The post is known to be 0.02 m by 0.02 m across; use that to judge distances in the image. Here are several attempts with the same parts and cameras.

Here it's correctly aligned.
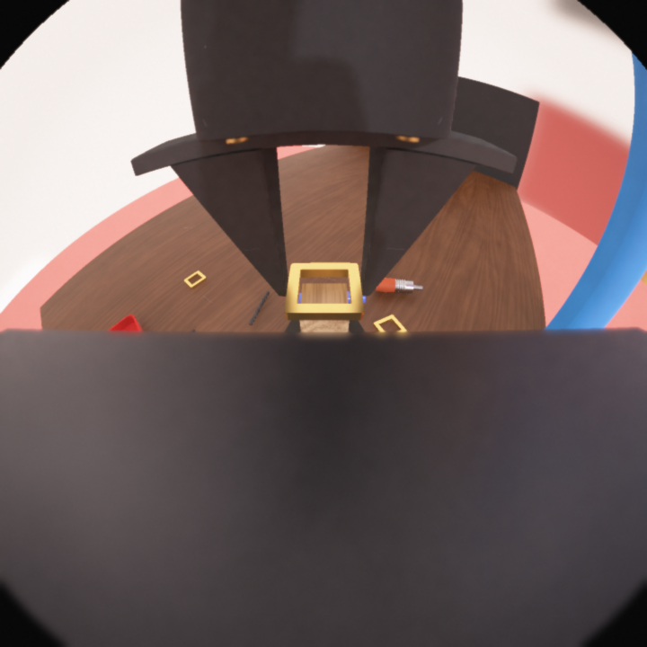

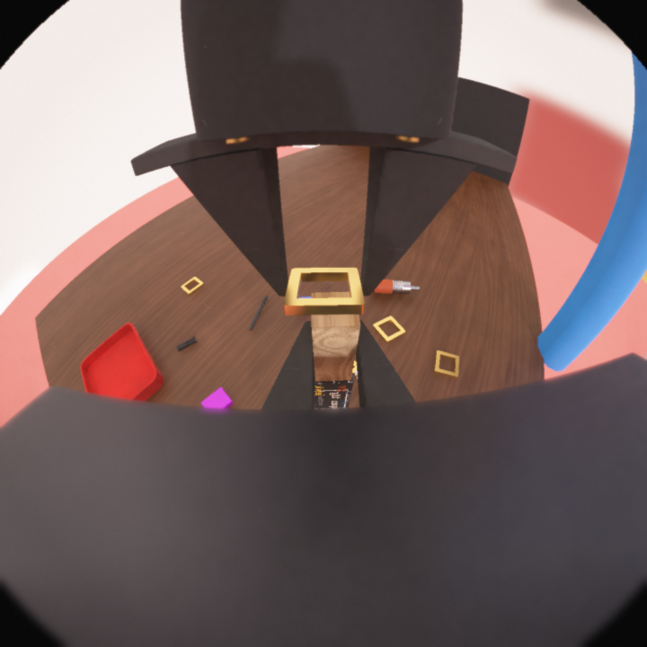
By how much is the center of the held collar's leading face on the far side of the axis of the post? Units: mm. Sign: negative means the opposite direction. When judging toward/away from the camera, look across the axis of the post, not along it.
0.9
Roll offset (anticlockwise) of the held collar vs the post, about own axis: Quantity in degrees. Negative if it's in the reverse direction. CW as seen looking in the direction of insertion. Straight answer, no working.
-2
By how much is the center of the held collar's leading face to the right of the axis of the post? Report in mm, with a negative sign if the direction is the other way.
-4.4
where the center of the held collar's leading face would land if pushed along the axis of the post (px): (324, 306)

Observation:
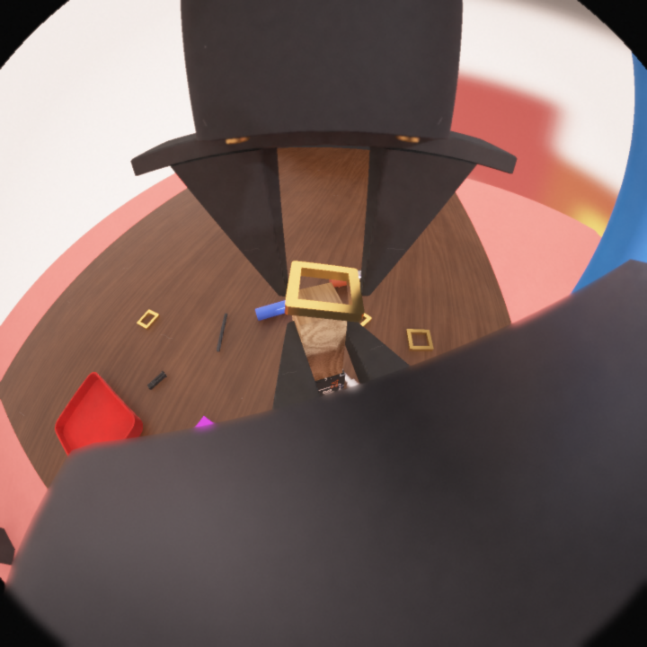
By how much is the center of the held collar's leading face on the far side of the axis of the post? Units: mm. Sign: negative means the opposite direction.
1.2
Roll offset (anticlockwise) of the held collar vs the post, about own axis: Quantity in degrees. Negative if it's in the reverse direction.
-18
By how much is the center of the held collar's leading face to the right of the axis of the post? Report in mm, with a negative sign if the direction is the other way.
3.0
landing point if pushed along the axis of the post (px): (323, 299)
